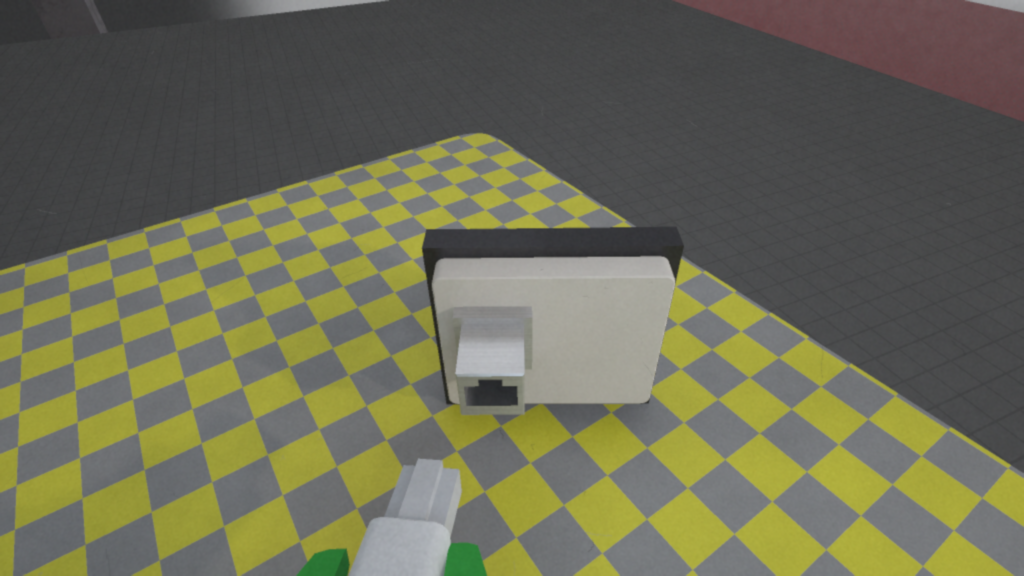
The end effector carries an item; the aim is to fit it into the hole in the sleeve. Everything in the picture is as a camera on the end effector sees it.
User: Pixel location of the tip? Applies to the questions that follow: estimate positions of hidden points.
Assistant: (433, 477)
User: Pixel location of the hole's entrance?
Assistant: (491, 396)
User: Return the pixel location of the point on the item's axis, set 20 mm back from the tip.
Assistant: (404, 568)
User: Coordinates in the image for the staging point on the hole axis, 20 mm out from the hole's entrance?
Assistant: (486, 476)
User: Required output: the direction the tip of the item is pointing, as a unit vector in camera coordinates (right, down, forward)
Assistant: [0.12, -0.50, 0.86]
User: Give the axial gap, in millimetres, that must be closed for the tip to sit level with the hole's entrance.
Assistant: 17.5 mm
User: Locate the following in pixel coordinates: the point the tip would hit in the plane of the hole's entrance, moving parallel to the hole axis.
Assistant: (442, 408)
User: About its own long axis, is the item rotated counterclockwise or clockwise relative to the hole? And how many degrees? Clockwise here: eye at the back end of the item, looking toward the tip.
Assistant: counterclockwise, 1°
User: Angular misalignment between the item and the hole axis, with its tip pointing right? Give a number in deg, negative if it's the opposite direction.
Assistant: 7
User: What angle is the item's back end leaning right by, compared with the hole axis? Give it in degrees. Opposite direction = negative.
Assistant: -7
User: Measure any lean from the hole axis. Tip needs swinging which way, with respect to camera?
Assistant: Toward the camera.
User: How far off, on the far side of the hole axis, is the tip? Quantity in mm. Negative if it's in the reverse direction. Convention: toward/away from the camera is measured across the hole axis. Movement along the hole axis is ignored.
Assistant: 6.1
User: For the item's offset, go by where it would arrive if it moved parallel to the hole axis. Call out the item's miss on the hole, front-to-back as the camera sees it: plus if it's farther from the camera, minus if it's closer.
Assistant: +6.1 mm
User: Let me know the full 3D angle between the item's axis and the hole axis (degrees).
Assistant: 12°
